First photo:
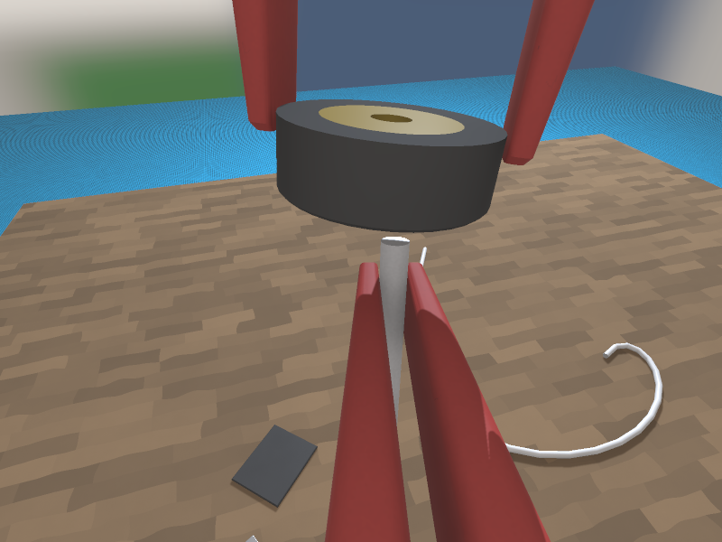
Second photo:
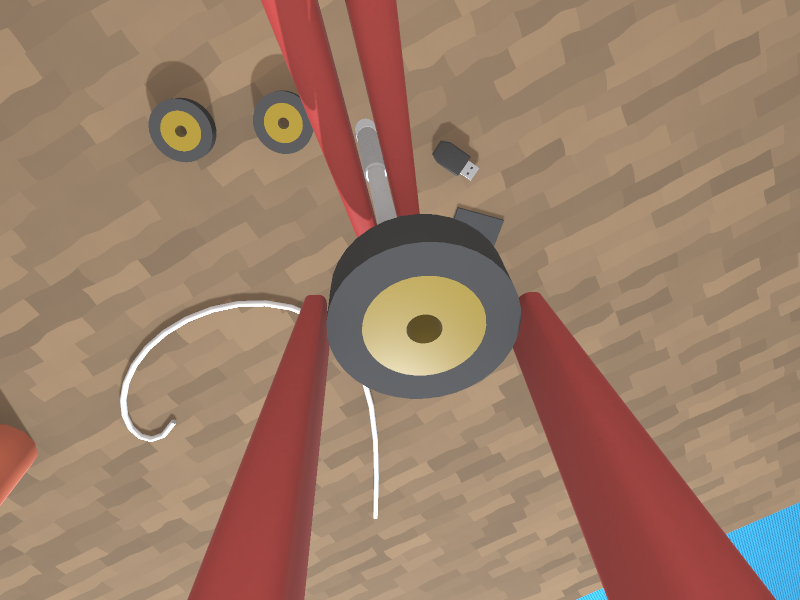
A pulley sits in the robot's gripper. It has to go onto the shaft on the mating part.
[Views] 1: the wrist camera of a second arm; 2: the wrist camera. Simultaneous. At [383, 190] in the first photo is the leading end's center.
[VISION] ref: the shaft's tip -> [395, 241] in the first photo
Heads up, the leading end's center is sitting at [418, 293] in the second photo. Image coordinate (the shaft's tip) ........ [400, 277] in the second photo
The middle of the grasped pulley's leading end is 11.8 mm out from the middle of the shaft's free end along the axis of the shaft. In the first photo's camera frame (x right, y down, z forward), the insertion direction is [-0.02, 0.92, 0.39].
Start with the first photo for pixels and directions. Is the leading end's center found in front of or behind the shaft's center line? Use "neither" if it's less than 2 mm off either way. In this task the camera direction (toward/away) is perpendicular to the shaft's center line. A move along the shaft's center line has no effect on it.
In front
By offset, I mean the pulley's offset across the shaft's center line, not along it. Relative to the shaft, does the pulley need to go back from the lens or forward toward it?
Back from the lens, 3.1 mm.
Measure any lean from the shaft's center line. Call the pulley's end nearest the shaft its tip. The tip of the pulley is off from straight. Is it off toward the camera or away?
away
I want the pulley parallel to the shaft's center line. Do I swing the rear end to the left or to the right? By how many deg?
Left, 4 degrees
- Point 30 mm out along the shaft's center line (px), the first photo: [403, 95]
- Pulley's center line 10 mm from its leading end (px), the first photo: [388, 141]
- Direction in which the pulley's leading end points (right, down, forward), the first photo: [-0.09, 0.87, 0.49]
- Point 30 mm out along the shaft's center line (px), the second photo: [419, 357]
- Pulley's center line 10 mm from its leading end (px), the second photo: [422, 317]
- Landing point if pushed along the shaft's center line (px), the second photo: [411, 266]
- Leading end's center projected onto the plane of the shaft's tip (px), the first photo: [380, 245]
